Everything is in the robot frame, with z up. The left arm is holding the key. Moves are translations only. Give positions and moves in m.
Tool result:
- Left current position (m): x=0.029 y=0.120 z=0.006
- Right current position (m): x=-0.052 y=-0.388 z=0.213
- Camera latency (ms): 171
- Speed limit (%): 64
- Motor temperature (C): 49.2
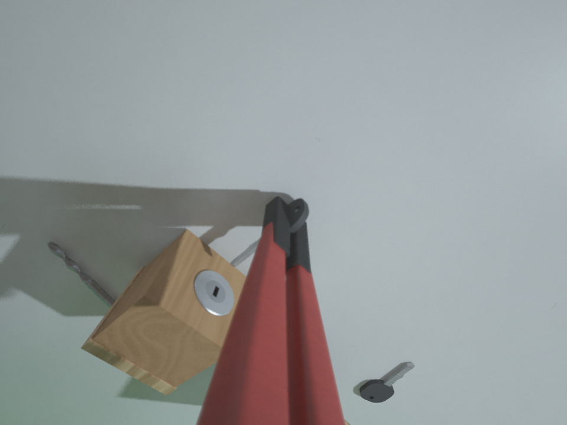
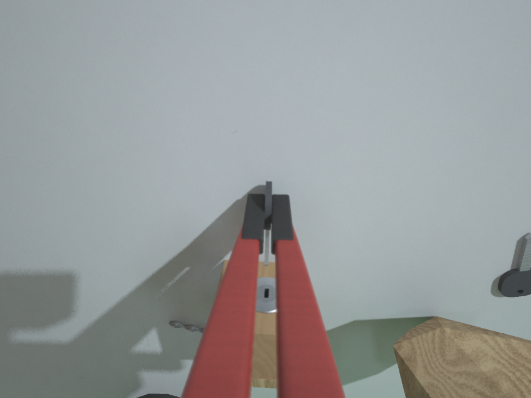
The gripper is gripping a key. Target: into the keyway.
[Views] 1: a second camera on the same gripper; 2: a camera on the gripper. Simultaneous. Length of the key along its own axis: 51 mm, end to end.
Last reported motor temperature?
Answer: 49.2 C
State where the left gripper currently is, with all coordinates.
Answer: x=0.029 y=0.120 z=0.006
